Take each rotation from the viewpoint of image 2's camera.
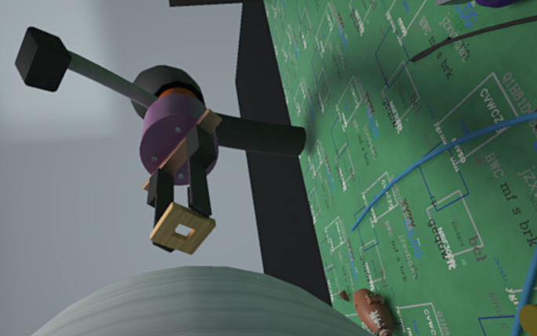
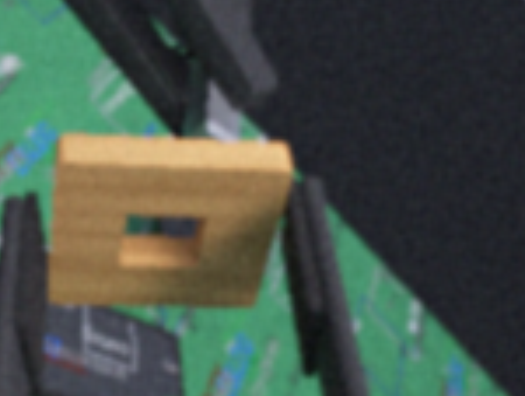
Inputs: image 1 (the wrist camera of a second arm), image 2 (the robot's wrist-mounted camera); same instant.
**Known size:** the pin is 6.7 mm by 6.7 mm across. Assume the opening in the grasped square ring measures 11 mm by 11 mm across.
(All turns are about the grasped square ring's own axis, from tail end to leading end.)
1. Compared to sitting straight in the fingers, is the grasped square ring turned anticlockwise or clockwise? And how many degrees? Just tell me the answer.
Clockwise, 8.3 degrees
